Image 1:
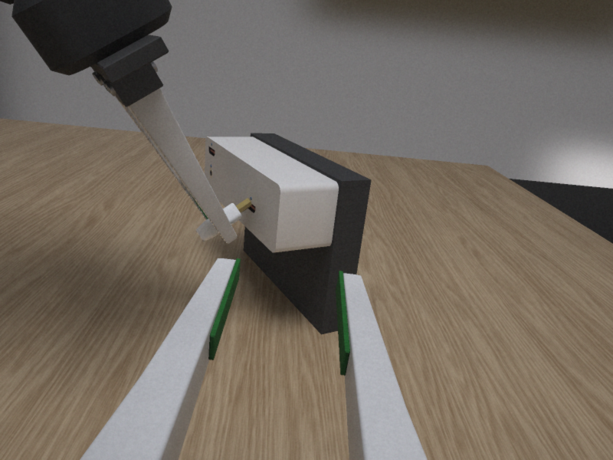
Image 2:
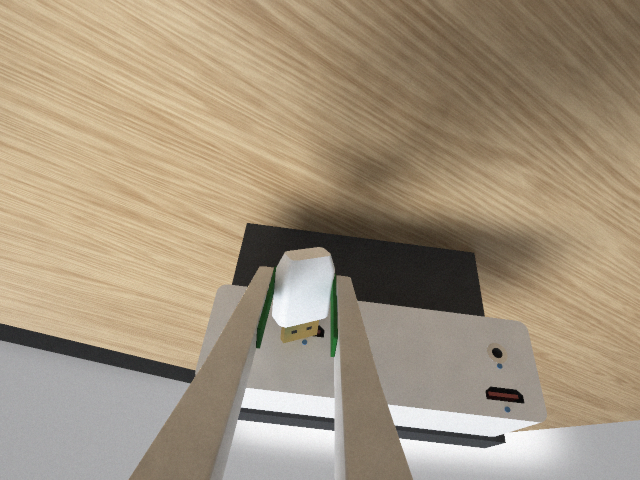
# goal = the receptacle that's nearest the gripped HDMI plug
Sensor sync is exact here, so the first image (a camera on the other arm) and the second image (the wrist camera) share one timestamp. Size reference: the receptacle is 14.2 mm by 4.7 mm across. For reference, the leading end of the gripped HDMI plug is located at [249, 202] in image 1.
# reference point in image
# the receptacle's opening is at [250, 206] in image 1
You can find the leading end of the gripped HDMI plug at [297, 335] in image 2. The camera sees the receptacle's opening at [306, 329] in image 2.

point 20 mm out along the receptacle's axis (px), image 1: [218, 209]
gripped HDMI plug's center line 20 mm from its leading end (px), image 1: [220, 221]
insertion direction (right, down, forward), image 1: [0.88, -0.09, 0.48]
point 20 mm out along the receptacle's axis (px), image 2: [310, 307]
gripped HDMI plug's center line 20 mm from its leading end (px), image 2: [303, 290]
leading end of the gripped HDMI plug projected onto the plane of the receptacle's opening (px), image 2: [297, 338]
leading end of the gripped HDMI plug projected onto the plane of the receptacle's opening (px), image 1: [252, 202]
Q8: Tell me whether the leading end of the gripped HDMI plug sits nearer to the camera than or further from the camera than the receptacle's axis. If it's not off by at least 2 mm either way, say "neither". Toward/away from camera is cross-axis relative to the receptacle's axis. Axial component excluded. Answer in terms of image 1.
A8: nearer
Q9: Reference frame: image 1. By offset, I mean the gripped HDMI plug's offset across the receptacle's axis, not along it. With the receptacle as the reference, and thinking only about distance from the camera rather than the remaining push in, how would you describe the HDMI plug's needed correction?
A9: Further from the camera
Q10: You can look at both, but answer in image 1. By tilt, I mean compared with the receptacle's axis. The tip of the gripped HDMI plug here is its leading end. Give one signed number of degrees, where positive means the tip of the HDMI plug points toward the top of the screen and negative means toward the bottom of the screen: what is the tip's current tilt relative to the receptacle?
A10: 30
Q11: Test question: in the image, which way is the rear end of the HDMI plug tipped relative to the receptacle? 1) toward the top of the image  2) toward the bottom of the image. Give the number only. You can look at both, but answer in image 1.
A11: 2
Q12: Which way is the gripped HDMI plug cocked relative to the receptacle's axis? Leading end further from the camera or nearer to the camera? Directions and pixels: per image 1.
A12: nearer
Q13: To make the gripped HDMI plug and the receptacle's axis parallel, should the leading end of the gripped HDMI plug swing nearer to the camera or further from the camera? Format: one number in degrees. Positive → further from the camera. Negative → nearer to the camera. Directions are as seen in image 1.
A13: 12
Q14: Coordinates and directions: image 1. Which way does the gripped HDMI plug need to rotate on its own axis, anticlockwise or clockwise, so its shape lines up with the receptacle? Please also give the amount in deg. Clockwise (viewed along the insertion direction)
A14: 31° clockwise
